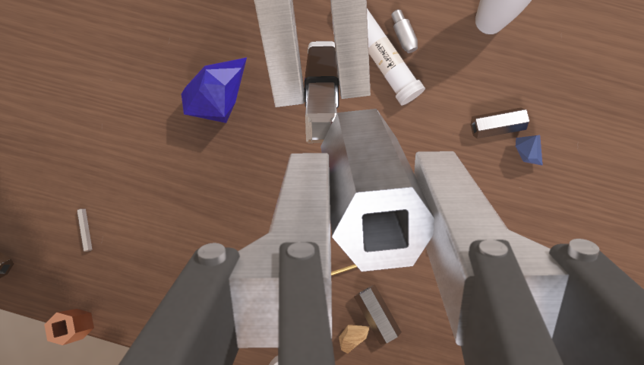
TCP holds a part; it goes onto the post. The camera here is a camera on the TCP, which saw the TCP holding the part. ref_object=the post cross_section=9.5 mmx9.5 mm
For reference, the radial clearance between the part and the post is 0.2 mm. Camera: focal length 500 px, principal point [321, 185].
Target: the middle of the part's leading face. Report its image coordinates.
[358, 141]
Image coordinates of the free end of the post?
[321, 130]
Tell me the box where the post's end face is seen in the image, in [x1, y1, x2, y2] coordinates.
[307, 118, 334, 143]
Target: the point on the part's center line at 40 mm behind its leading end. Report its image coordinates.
[379, 209]
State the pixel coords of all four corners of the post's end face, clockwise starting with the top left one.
[307, 118], [334, 118], [334, 142], [308, 143]
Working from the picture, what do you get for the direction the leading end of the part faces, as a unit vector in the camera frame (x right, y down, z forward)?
[-0.05, -0.46, 0.89]
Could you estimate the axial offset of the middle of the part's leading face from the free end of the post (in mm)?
1.0 mm
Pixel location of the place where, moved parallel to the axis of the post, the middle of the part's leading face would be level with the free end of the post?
[358, 140]
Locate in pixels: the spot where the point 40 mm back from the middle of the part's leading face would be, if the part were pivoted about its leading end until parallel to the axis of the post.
[369, 209]
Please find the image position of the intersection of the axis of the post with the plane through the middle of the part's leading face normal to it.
[321, 132]
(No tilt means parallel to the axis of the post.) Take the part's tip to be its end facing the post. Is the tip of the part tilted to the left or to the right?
The tip is tilted to the left.
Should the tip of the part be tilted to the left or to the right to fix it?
The tip should be tilted to the right.
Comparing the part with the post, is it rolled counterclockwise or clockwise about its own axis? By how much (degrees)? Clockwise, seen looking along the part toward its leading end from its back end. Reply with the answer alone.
Counterclockwise, 4°
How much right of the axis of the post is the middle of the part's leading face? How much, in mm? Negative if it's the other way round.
10.9
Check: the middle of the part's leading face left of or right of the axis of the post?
Right
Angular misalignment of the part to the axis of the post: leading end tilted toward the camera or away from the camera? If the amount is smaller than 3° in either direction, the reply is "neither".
neither
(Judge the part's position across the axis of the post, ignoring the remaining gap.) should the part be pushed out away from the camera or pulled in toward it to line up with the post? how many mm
pulled in toward the camera, 4.0 mm
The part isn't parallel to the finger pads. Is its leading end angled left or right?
Left
